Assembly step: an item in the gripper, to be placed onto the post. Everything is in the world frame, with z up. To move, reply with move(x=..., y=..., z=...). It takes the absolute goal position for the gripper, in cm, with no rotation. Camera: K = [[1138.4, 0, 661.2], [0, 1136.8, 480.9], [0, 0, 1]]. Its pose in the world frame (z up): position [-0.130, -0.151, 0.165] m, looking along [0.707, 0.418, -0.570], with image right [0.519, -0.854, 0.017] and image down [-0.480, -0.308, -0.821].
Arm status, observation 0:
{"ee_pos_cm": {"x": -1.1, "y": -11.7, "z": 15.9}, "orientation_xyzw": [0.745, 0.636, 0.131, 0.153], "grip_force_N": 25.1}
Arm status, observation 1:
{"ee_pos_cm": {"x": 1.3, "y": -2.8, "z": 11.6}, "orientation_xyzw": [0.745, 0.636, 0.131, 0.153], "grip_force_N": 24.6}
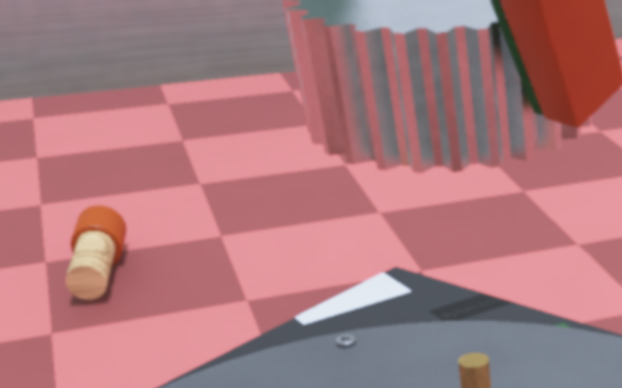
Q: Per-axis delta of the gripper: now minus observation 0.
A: {"x": 2.4, "y": 8.9, "z": -4.3}

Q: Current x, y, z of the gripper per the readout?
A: {"x": 1.3, "y": -2.8, "z": 11.6}
